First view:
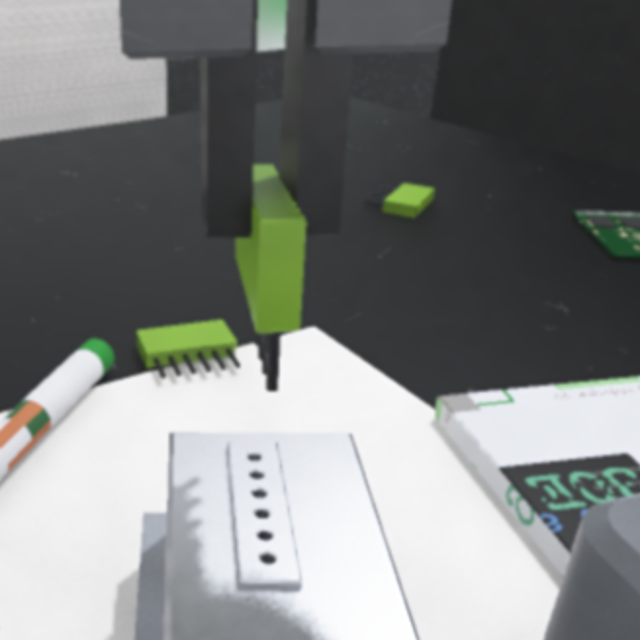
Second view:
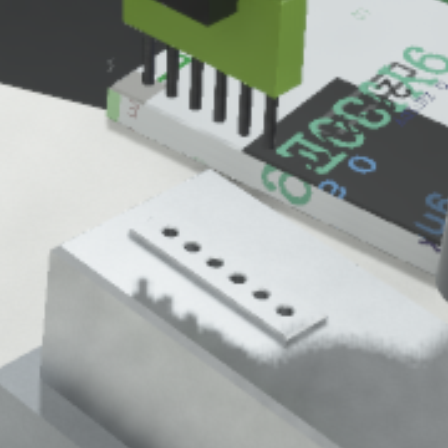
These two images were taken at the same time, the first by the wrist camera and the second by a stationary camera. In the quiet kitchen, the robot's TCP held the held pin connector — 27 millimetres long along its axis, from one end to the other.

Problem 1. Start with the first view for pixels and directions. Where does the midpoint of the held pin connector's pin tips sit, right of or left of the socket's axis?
Left
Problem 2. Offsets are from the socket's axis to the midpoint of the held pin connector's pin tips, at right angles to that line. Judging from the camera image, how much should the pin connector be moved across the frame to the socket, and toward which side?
1.4 mm toward the right
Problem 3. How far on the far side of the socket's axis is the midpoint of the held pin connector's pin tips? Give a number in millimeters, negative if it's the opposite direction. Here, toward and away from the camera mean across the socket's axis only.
7.3
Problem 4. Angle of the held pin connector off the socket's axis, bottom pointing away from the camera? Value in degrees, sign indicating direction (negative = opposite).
-3
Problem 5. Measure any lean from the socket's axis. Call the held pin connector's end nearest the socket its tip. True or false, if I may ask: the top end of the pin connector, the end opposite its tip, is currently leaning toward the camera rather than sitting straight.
False
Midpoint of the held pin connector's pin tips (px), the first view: (261, 350)
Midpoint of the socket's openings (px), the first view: (260, 502)
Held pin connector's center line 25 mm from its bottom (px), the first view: (266, 203)
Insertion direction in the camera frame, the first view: [0.01, 0.88, 0.47]
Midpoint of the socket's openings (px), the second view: (226, 270)
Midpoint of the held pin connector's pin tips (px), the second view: (207, 113)
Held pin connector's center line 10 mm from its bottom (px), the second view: (210, 58)
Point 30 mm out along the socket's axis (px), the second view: (246, 113)
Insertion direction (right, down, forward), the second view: [-0.08, 0.87, 0.49]
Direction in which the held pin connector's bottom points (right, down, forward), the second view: [-0.03, 0.89, 0.46]
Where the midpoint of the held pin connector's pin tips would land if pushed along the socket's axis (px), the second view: (191, 248)
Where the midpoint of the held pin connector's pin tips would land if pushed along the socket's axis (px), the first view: (254, 475)
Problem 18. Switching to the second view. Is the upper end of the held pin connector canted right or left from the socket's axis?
Left
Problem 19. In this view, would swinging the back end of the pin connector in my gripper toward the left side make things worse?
Yes
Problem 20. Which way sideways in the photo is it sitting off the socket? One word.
left
